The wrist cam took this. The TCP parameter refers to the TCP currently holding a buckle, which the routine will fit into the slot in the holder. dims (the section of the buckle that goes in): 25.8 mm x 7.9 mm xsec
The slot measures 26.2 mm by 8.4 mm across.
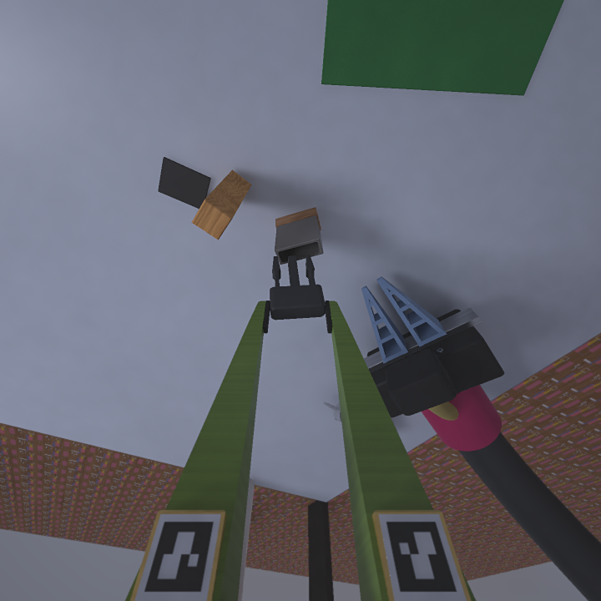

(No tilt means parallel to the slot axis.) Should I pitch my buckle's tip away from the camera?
Yes.

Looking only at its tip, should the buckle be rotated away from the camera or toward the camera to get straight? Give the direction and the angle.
Away from the camera, 7.3°

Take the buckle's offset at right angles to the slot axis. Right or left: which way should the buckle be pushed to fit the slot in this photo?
It should be pushed to the right.

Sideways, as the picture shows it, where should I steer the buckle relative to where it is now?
Further right

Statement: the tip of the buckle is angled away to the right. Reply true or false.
false

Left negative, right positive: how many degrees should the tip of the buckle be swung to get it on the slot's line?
4.6°

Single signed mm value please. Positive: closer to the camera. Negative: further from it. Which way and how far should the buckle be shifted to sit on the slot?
4.2

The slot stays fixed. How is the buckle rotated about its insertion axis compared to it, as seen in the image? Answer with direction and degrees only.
clockwise 16.8 degrees

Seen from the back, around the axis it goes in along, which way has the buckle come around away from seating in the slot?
Clockwise
